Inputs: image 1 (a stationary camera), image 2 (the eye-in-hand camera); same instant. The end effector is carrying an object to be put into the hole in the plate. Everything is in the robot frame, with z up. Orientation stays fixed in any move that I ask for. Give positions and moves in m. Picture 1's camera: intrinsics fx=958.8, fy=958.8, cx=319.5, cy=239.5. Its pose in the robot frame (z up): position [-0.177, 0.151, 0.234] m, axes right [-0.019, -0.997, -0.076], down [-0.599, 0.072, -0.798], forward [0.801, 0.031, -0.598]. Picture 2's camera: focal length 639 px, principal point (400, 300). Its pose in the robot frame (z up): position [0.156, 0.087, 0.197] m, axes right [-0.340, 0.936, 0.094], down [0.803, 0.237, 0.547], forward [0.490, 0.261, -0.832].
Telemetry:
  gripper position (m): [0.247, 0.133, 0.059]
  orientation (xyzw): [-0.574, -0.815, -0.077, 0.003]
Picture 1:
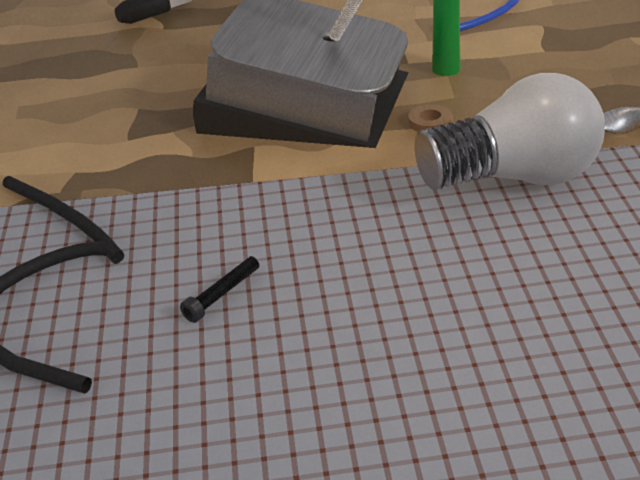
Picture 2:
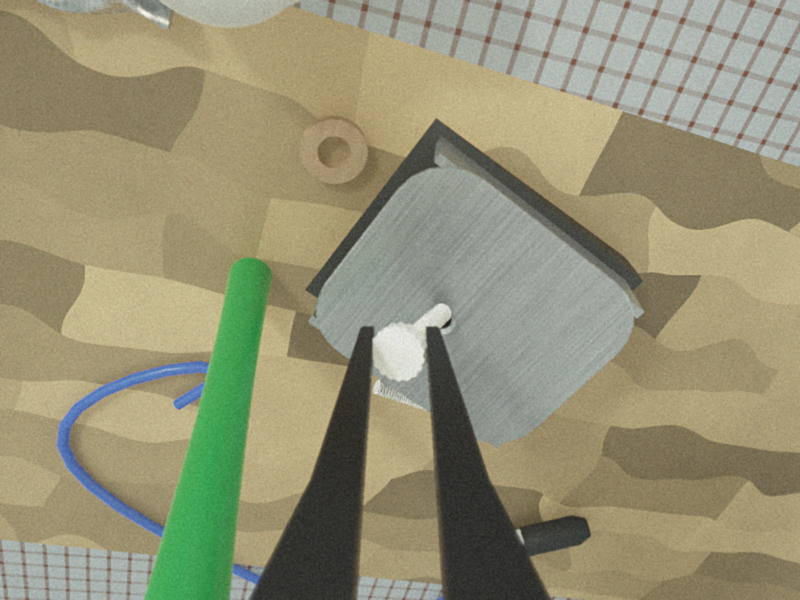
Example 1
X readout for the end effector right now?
0.247

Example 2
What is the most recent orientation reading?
[-0.574, -0.815, -0.077, 0.003]

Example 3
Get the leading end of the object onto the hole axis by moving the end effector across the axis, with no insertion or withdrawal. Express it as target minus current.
[0.004, 0.002, 0.001]
